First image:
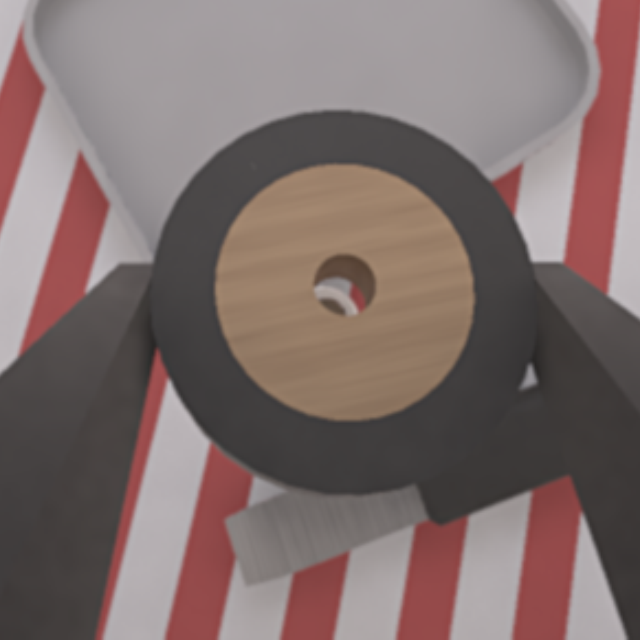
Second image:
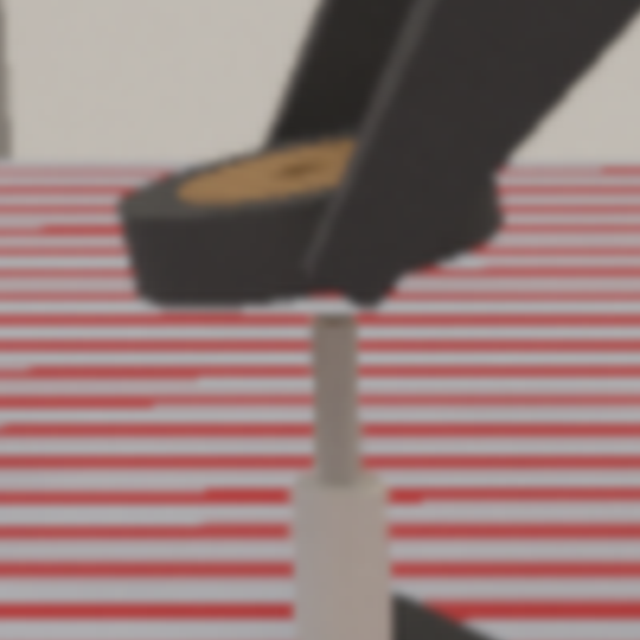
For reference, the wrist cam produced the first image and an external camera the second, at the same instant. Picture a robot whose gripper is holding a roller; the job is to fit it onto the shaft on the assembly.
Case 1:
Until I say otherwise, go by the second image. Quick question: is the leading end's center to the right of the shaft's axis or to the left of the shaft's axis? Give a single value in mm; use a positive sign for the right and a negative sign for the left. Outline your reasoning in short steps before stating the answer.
Leading end at (321, 261), shaft at (333, 317)
Gap along the axis ≈ 7.7 mm
Pushed straight on, it lands at (323, 315)
Its miss has a component of 10.3 px to the left
Scale that way ≈ 7.19 px/mm
Offset = 10.3 / 7.19 = 1.4 mm
Final answer: -1.4
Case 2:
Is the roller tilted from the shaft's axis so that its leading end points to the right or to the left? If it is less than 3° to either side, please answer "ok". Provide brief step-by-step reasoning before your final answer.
Leading end at (321, 261)
10 mm back along its center line: (306, 190)
If it were straight, that would be at (319, 189)
The difference has a component of 12.4 px to the left
At about 7.26 px/mm, that's 12.4 / 7.26 = 1.7 mm
Its top leans asin(1.7 / 10) = 10° that way, so its leading end points to the right
Final answer: right
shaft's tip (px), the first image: (326, 317)
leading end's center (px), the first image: (336, 306)
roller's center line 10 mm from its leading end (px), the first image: (343, 289)
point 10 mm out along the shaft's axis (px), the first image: (328, 314)
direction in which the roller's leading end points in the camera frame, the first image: [-0.04, 0.43, 0.90]
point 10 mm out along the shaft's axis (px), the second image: (331, 246)
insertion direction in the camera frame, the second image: [0.00, 0.94, 0.35]
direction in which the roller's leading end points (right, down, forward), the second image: [0.17, 0.92, 0.34]
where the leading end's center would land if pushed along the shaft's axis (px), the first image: (334, 309)
